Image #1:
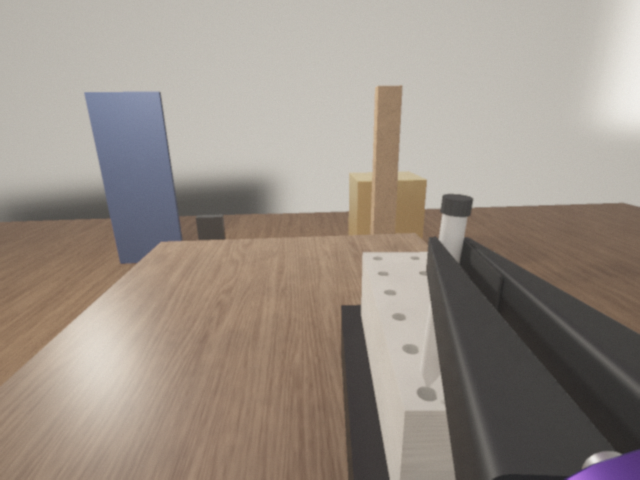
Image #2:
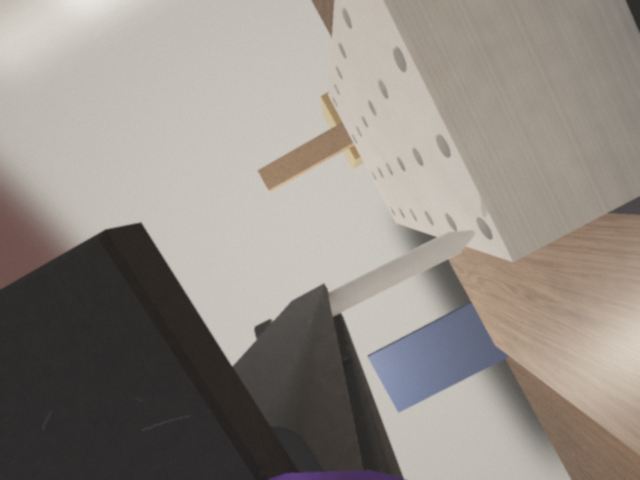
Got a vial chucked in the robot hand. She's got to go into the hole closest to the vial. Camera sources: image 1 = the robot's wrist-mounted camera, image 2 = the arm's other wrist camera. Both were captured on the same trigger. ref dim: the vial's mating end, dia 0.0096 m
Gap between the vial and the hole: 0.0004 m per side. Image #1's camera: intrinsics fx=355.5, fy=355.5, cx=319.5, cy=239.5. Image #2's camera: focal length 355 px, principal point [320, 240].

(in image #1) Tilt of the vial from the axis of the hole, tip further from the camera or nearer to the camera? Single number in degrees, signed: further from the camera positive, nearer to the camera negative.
1

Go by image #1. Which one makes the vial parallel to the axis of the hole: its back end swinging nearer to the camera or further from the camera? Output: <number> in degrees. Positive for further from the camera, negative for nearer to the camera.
1

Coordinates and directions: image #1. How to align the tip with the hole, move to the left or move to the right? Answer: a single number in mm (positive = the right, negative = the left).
0.1

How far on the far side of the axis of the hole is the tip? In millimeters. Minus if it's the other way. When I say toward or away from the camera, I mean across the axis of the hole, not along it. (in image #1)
1.2

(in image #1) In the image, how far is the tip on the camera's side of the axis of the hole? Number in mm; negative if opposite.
-1.2

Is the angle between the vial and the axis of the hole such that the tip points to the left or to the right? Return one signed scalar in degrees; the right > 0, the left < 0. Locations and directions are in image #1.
-3

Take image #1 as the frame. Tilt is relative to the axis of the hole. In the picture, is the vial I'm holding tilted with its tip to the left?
Yes
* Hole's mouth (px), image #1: [427, 393]
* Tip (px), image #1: [427, 385]
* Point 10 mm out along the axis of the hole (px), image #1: [428, 377]
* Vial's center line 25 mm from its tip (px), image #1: [434, 343]
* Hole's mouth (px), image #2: [484, 228]
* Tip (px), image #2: [473, 232]
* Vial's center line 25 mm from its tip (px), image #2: [417, 260]
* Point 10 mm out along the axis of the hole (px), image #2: [461, 240]
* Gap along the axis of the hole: 4.1 mm
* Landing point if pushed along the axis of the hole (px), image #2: [482, 227]
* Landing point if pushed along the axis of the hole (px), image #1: [427, 392]
